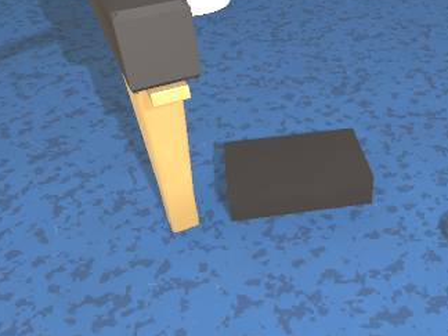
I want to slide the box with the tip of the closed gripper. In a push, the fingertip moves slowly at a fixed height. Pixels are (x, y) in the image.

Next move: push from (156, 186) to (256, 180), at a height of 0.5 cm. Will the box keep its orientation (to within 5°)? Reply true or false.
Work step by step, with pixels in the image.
In the image, it goes mostly right.
The center of mass is at (295, 171). Projected to the push's height, it's at (296, 179).
The push's line passes through the center of mass.
Pushing right, through the center of mass, slides it with almost no turn.
Answer: true
